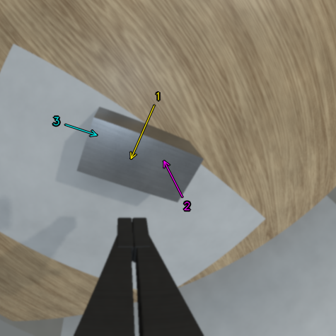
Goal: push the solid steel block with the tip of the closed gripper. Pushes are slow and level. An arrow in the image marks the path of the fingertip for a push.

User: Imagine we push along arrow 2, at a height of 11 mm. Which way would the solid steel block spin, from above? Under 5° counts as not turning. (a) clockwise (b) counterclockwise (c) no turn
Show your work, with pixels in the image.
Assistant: The push goes from (182, 197) to (164, 161).
In the image, it goes mostly up.
The center of mass is at (139, 154). Projected to the push's height, it's at (138, 149).
The push's line passes right of the center of mass.
Pushing up, right of the center of mass, turns it counterclockwise.
Answer: b
